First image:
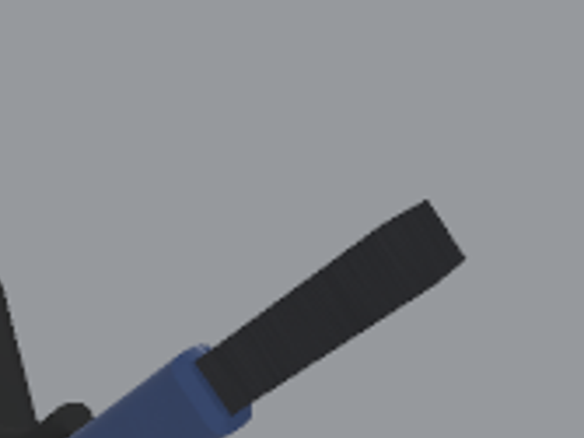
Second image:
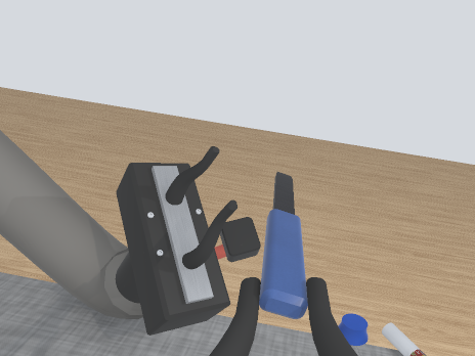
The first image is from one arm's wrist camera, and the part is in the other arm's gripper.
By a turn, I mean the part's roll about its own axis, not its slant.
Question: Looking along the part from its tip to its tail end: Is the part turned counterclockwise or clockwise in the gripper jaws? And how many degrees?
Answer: 20° counterclockwise
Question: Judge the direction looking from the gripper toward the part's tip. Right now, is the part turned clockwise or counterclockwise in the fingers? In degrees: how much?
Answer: 20° clockwise
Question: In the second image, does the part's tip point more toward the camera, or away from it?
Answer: Away
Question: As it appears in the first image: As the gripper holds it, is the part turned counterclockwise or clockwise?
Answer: Counterclockwise
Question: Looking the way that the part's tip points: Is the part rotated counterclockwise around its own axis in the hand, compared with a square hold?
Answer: No
